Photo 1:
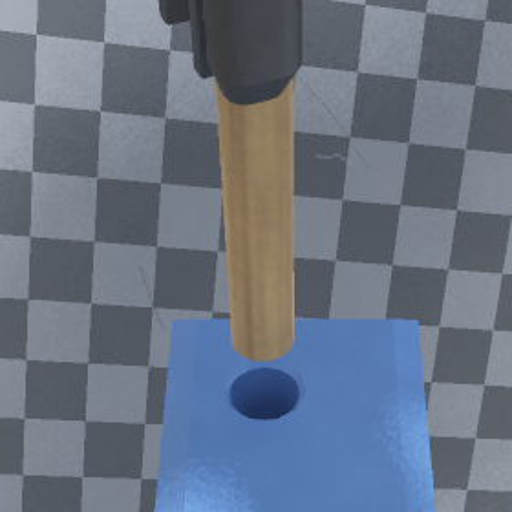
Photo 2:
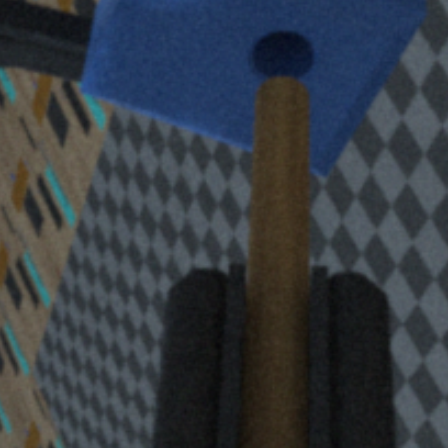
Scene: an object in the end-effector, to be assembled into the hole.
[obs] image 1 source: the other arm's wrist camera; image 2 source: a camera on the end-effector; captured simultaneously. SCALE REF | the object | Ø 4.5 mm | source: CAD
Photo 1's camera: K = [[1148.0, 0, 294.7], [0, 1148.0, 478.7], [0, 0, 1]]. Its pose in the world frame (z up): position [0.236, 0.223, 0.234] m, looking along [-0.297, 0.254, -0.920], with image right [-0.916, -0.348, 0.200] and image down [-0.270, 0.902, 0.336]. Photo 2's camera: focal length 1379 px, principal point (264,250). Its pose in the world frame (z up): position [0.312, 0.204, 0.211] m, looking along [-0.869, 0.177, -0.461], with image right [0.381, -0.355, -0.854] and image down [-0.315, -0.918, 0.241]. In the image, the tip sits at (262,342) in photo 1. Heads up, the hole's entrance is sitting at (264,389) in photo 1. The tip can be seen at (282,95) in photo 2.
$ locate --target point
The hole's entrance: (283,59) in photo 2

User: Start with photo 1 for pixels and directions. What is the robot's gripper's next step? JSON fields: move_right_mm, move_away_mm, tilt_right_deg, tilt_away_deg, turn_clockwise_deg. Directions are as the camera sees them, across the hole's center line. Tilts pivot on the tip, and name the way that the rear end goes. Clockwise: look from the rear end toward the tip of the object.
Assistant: {"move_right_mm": 0.0, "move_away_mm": 0.0, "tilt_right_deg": 0, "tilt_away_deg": 0, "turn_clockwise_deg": 0}
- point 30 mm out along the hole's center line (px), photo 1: (252,26)
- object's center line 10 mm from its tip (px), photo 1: (259,234)
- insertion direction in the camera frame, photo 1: [0.00, 0.61, 0.79]
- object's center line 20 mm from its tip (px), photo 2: (278,261)
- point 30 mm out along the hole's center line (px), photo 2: (277,309)
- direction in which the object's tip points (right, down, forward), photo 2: [0.02, -0.69, 0.72]
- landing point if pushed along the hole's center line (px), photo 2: (283,59)
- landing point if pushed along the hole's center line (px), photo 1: (264,389)
